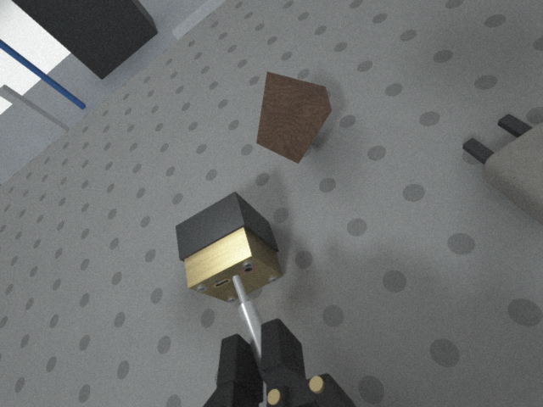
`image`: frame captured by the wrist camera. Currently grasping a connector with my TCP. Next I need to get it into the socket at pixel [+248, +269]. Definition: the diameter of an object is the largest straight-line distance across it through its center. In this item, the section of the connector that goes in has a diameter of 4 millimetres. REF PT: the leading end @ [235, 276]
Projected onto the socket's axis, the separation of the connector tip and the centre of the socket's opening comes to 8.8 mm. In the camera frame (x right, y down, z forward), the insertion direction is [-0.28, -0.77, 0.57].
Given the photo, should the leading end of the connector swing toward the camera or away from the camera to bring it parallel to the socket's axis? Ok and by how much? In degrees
8° toward
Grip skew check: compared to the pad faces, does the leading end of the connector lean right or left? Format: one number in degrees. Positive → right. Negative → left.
-12
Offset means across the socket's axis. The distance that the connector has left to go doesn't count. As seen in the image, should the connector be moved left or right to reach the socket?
Right
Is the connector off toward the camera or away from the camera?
toward the camera
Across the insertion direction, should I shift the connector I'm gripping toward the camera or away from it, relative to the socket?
I should shift it away from the camera.
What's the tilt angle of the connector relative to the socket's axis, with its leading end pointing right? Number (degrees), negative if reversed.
-6
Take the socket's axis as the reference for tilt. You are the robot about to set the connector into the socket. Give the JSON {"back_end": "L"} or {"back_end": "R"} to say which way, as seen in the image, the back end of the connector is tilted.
{"back_end": "R"}
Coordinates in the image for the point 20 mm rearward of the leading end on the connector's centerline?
[247, 309]
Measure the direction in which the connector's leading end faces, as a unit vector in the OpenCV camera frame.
[-0.37, -0.65, 0.66]
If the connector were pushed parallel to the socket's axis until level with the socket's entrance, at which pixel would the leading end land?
[232, 262]
